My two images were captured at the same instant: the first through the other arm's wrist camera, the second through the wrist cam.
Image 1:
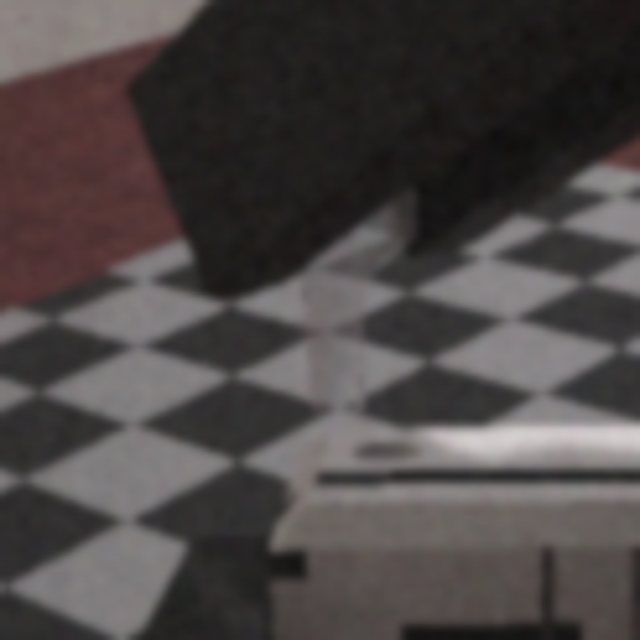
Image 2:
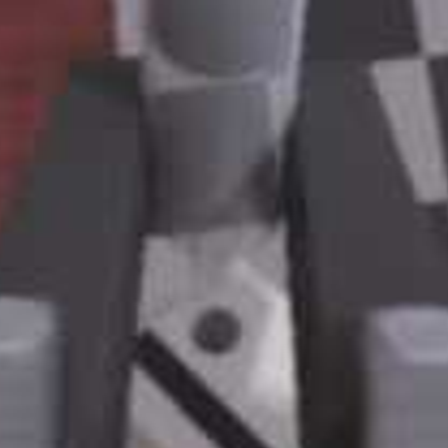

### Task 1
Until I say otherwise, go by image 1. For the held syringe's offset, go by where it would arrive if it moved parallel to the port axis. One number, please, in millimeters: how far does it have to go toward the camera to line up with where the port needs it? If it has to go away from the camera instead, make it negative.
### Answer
+3 mm

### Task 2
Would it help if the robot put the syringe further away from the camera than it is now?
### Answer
No

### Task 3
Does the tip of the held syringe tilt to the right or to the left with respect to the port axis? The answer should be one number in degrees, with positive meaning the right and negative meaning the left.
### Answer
0.0
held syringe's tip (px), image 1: [337, 409]
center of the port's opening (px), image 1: [385, 451]
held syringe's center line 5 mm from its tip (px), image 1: [335, 336]
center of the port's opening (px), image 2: [215, 330]
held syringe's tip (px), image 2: [214, 275]
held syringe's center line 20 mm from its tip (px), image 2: [217, 144]
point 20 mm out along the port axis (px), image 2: [218, 207]
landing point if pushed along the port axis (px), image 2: [214, 286]
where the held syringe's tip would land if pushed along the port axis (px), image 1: [338, 439]
